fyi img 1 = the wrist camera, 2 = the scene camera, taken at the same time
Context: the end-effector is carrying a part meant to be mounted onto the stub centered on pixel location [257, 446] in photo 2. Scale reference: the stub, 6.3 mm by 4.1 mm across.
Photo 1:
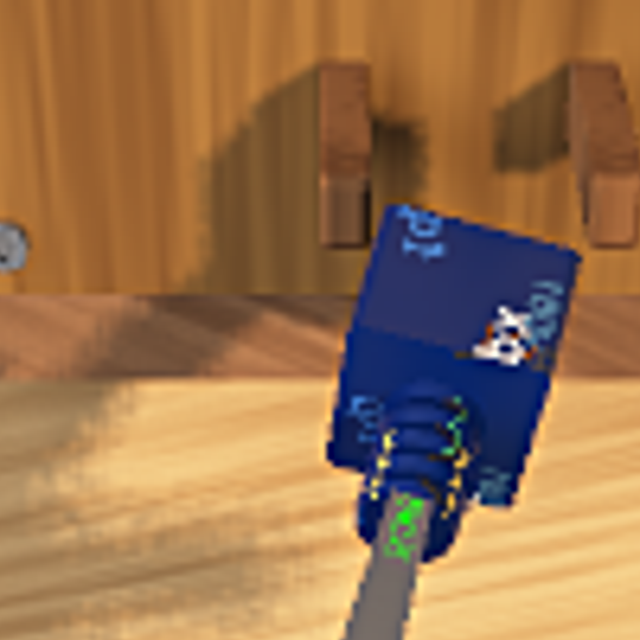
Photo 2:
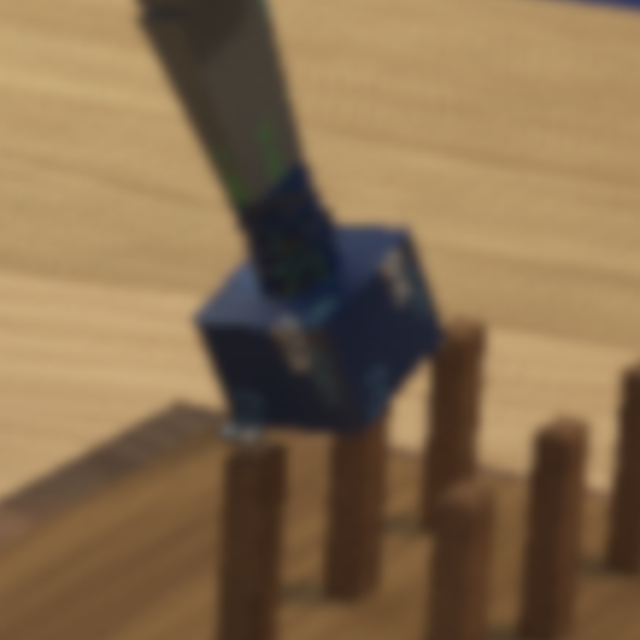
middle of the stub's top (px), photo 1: (345, 216)
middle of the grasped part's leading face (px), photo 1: (466, 299)
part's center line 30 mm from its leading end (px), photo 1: (380, 617)
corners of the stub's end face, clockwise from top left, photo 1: (324, 183), (367, 183), (366, 247), (324, 247)
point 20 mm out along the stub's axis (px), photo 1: (347, 343)
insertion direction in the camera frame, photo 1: [0.00, -0.67, 0.74]
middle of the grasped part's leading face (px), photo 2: (341, 382)
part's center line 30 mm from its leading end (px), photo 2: (239, 102)
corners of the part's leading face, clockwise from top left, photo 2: (320, 328), (452, 335), (362, 439), (228, 430)
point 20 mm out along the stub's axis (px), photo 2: (267, 243)
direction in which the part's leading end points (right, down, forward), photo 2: [0.21, 0.76, 0.62]
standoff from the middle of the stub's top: 9 mm
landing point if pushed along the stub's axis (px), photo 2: (335, 471)
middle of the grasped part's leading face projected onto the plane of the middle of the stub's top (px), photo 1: (461, 245)
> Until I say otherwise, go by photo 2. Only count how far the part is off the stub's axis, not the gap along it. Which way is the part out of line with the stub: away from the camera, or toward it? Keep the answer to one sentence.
It is out of line toward the camera.
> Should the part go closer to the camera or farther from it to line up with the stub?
Farther
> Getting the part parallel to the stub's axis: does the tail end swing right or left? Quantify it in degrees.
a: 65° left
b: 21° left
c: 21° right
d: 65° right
c
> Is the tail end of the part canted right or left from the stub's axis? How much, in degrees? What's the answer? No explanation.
left, 21°
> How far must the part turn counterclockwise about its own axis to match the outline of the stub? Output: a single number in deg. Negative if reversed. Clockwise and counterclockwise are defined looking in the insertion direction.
8
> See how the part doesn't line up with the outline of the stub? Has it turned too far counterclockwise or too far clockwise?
clockwise
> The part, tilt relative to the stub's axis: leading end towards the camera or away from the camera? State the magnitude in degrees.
away, 13°
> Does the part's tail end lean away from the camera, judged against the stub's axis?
no
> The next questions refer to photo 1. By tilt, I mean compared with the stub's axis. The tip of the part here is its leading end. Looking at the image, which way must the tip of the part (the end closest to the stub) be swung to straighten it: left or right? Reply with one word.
left
